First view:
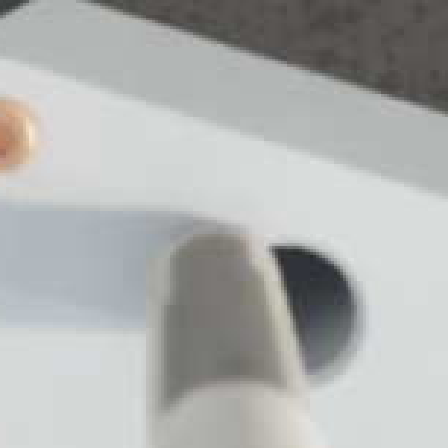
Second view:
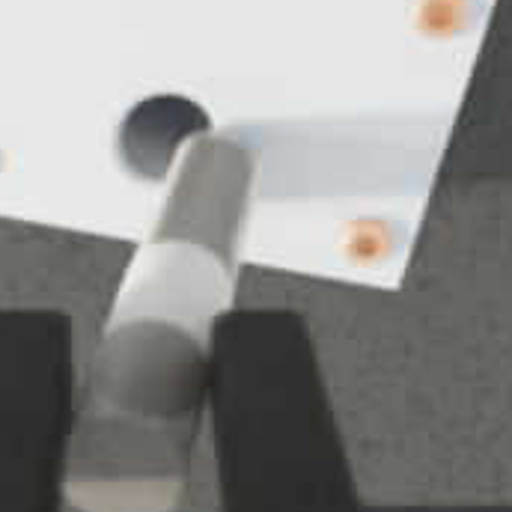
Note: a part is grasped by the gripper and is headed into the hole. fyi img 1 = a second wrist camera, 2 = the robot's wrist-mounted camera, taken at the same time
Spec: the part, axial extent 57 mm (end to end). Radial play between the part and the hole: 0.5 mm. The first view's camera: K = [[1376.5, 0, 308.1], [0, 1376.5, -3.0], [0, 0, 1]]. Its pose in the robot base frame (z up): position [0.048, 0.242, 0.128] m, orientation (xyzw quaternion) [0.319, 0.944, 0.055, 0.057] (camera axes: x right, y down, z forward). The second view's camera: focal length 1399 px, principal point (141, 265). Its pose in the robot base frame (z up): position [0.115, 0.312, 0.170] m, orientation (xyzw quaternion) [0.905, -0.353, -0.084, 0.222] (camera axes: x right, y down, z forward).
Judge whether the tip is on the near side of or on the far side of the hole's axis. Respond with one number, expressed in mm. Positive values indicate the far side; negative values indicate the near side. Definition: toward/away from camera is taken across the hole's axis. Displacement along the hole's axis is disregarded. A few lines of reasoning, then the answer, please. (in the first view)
The first view: tip at (213, 280), hole at (285, 315)
The second view: tip at (218, 166), hole at (168, 141)
Let g be the gap along the axis, d the offset away from the first view's camera, and s the offset to the right in the first view
s ≈ -6.0 mm
In the first view it looks -1.3 mm out along the axis: 0.37 g + 0.93 d + 0.07 s = -1.3
In the second view it looks 3.0 mm out along the axis: 0.38 g - 0.89 d - 0.25 s = 3.0
Solving: g = 0.9 mm, d = -1.3 mm
So: -1.3
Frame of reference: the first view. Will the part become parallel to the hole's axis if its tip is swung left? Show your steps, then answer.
Tip at (213, 280)
20 mm back along its center line: (226, 397)
If it were straight, that would be at (167, 393)
The difference has a component of 58.0 px right
At about 16.58 px/mm, that's 58.0 / 16.58 = 3.5 mm
Its rear end leans asin(3.5 / 20) = 10° that way, so its tip points left
So: No
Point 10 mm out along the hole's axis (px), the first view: (272, 369)
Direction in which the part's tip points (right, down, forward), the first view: [-0.11, -0.15, 0.98]
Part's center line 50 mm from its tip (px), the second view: (137, 418)
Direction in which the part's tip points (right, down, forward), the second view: [0.18, -0.45, 0.87]
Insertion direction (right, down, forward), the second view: [0.00, -0.46, 0.89]
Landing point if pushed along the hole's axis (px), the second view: (218, 163)
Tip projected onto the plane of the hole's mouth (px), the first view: (215, 275)
